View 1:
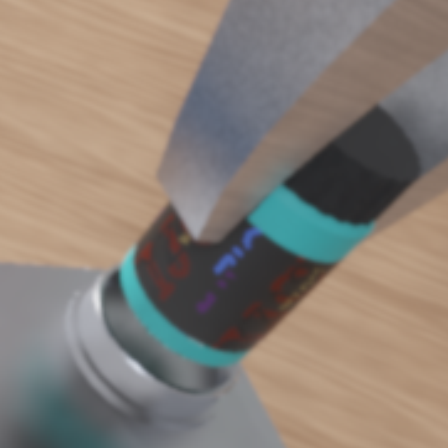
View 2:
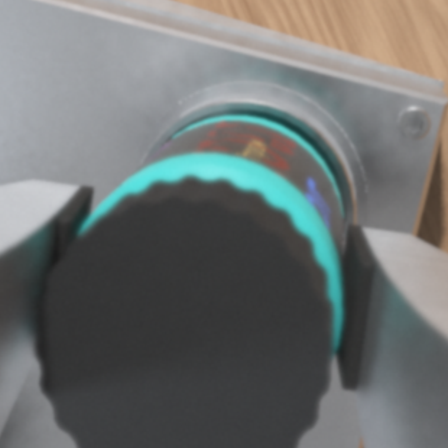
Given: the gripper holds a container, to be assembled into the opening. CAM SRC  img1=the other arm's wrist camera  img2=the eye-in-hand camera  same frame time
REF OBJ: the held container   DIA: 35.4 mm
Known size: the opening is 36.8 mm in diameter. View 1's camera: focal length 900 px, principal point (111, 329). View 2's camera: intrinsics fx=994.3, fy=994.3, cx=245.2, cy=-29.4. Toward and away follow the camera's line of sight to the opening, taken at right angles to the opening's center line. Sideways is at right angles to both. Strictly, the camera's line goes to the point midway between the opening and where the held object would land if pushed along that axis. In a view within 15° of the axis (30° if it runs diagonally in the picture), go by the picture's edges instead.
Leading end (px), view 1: (183, 308)
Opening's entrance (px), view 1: (171, 325)
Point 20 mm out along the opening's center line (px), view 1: (220, 269)
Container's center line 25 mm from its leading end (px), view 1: (248, 235)
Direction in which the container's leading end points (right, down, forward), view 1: [-0.50, 0.61, 0.62]
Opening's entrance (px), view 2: (241, 213)
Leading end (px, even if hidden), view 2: (238, 218)
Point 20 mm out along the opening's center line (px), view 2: (227, 245)
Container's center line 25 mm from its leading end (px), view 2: (219, 261)
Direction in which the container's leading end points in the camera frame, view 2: [0.10, 0.00, 0.99]
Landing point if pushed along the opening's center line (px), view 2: (242, 210)
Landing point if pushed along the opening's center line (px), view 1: (170, 323)
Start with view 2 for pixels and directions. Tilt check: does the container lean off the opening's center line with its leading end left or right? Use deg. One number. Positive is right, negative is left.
0
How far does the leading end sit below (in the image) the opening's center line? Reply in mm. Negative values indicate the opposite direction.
-0.5
